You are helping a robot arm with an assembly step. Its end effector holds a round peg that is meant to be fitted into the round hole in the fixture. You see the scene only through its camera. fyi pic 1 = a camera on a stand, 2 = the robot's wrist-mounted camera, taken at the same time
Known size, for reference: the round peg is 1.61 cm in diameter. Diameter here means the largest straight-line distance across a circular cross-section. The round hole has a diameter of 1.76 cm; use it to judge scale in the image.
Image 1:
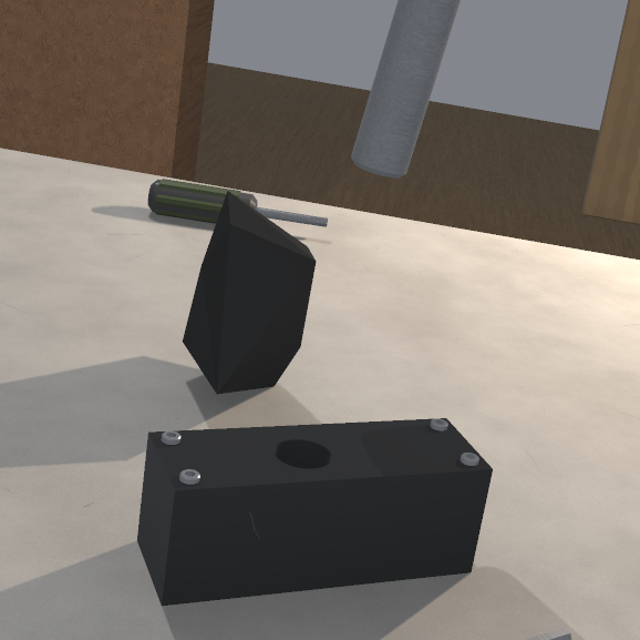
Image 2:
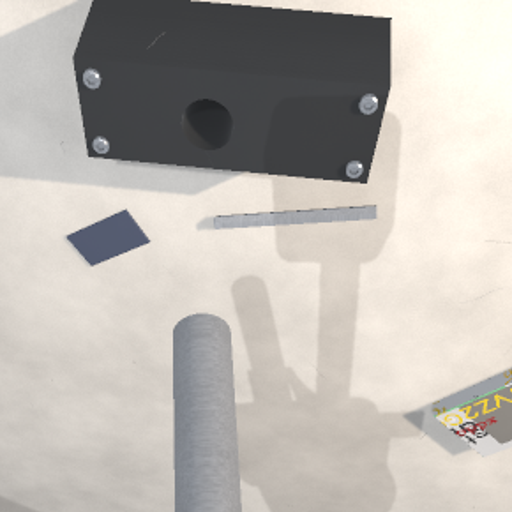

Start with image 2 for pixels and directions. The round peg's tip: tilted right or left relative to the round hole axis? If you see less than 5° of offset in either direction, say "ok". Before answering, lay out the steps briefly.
Tip at x=201, y=330
50 mm back along its center line: x=207, y=487
If it were straight, that would be at x=175, y=487
The difference has a component of 31.1 px right
At about 4.09 px/mm, that's 31.1 / 4.09 = 7.6 mm
Its back end leans asin(7.6 / 50) = 9° that way, so its tip points left
Answer: left
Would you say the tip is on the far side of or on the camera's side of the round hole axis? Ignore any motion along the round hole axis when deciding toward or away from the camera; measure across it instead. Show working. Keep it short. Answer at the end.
Image 2: tip at x=201, y=330, round hole at x=207, y=125
Image 1: tip at x=377, y=169, round hole at x=303, y=453
Let g be the gap along the axis, d the offset away from image 2's camera, and s the offset to the right in image 2
s ≈ 9.2 mm
In image 2 it looks 48.0 mm out along the axis: 0.56 g + 0.83 d - 0.03 s = 48.0
In image 1 it looks 79.8 mm out along the axis: 0.88 g - 0.46 d + 0.12 s = 79.8
Solving: g = 88.6 mm, d = -1.6 mm
Answer: camera's side
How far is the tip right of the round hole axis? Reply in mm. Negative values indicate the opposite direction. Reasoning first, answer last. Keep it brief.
Tip at x=201, y=330, round hole at x=207, y=125
Gap along the axis ≈ 88.4 mm
Pushed straight in, it lands at x=235, y=127
Its miss has a component of 27.8 px right
Scale that way ≈ 3.02 px/mm
Offset = 27.8 / 3.02 = 9.2 mm
Answer: 9.2
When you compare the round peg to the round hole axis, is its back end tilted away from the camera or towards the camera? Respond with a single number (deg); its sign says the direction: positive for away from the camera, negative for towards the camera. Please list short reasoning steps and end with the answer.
If it were straight, the round peg would be seen about 48° from end-on
It's seen about 47° from end-on
Its back end leans 48 - 47 = 1° towards the camera, so its tip points away from the camera
Answer: -1
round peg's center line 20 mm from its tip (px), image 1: x=398, y=100
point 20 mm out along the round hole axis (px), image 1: x=312, y=393
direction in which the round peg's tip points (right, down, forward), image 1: [-0.29, 0.92, 0.25]
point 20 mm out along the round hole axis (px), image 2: x=199, y=165
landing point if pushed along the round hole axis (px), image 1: x=331, y=451
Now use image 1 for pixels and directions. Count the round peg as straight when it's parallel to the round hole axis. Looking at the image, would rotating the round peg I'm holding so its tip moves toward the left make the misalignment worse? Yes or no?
Yes
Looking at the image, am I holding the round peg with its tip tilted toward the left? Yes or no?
Yes
